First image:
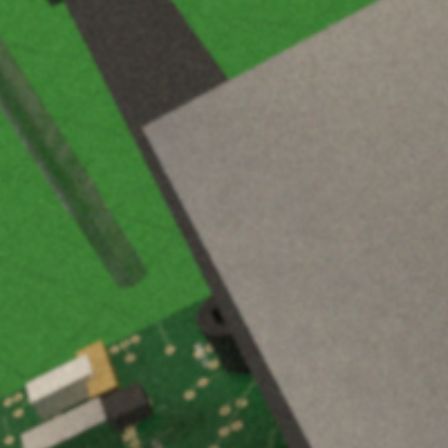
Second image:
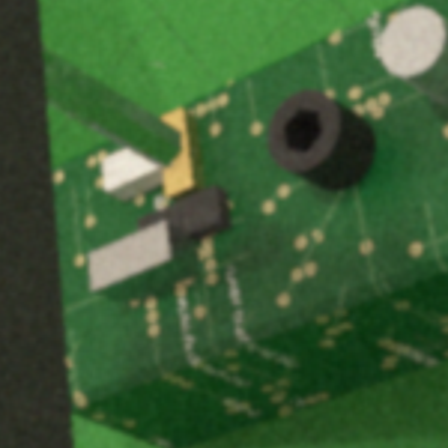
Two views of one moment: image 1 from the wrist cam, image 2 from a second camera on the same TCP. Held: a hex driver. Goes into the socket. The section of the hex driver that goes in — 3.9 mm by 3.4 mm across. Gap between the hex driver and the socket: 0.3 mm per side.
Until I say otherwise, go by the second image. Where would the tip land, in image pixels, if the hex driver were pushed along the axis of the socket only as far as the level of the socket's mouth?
(249, 190)

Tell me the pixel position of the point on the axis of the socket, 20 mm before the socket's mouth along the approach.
(161, 49)

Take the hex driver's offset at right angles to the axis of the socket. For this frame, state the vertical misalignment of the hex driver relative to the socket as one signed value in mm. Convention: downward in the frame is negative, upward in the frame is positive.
-7 mm

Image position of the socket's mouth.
(302, 130)

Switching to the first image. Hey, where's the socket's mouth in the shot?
(230, 309)

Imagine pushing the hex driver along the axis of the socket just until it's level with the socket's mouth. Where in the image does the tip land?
(183, 355)

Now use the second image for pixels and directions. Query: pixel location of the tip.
(169, 148)

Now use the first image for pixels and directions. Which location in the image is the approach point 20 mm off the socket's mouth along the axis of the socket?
(143, 170)

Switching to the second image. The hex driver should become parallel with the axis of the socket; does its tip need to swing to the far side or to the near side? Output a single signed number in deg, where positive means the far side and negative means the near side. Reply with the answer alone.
3

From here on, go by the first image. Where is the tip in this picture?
(132, 277)

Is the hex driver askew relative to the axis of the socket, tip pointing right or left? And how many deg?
0°
